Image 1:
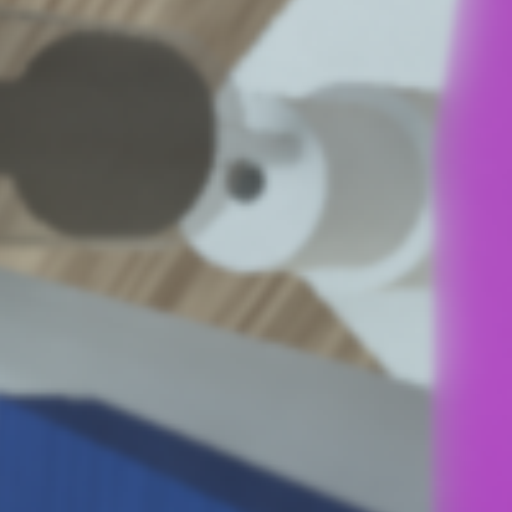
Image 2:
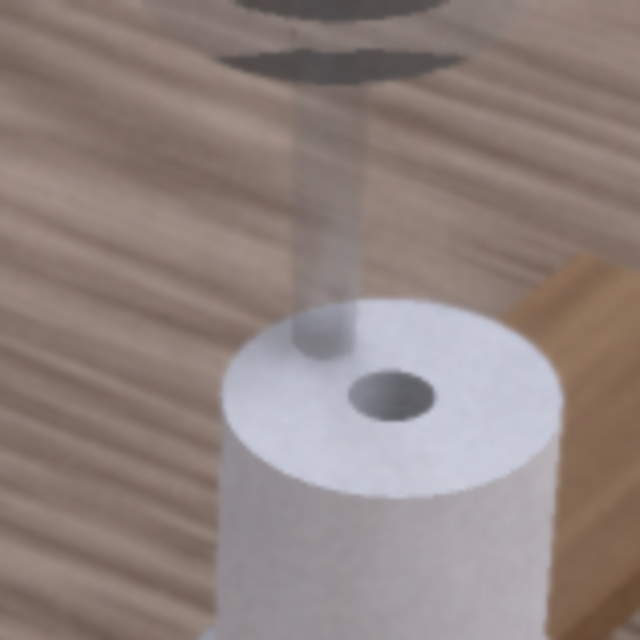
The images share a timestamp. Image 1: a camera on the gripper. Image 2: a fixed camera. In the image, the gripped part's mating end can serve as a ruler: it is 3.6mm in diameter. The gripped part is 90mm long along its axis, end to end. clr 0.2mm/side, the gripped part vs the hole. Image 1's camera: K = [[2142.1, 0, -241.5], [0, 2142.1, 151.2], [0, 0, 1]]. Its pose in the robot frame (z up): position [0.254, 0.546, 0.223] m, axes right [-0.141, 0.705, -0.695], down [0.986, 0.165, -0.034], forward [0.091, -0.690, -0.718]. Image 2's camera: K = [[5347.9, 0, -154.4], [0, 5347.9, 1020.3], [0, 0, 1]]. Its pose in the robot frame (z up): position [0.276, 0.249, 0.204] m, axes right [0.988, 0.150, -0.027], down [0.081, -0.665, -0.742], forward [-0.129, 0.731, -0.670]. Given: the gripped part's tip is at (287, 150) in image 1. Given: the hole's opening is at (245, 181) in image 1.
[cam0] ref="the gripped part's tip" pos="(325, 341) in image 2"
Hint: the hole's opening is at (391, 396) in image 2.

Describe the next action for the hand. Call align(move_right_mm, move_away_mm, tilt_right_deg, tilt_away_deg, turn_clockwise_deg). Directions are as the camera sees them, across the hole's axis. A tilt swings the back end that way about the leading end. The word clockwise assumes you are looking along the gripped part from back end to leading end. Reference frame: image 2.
align(3.1, -3.8, 0, 2, 0)
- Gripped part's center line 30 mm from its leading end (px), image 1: (70, 132)
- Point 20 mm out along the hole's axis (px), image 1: (110, 175)
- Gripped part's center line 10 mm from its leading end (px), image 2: (330, 159)
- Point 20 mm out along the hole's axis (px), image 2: (411, 12)
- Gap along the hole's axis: 0.2 mm
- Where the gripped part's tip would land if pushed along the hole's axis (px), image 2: (325, 344)
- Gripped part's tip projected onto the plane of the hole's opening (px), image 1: (288, 150)
